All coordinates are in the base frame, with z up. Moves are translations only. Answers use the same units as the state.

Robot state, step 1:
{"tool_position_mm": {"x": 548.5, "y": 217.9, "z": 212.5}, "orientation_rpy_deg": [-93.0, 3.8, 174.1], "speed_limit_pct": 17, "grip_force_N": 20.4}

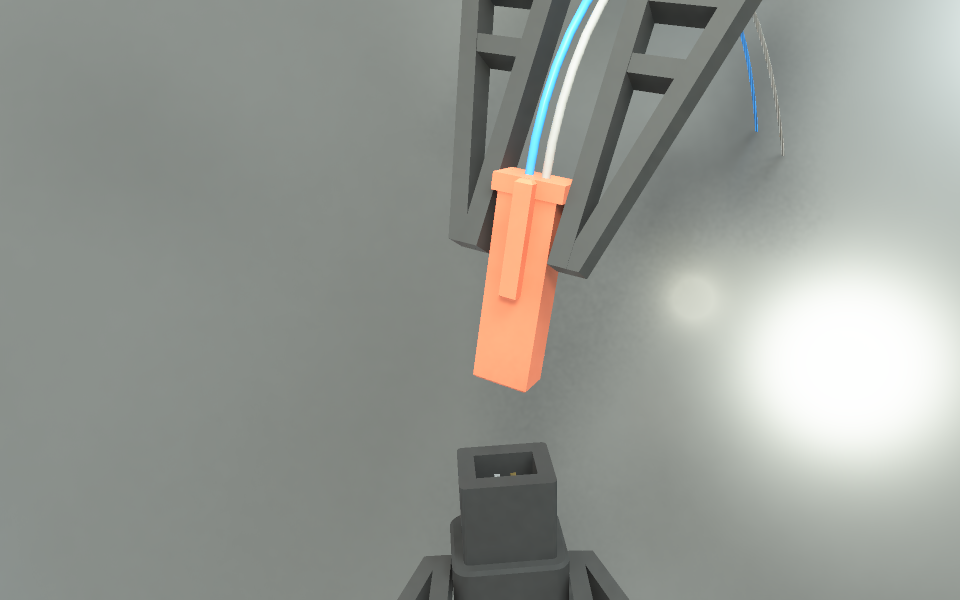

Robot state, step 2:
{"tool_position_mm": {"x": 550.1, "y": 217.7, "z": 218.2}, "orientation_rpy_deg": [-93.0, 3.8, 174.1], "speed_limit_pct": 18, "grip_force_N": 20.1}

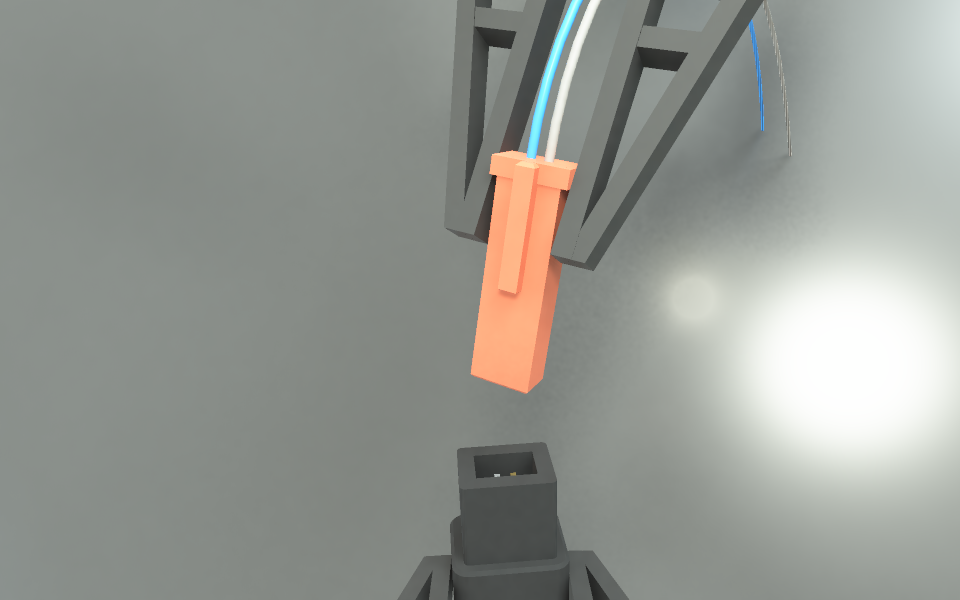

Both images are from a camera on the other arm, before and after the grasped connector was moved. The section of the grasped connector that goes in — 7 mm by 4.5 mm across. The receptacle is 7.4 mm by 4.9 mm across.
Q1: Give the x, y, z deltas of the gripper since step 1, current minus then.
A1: {"x": 1.6, "y": -0.2, "z": 5.7}

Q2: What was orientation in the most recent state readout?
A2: [-93.0, 3.8, 174.1]

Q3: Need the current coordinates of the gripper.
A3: {"x": 550.1, "y": 217.7, "z": 218.2}
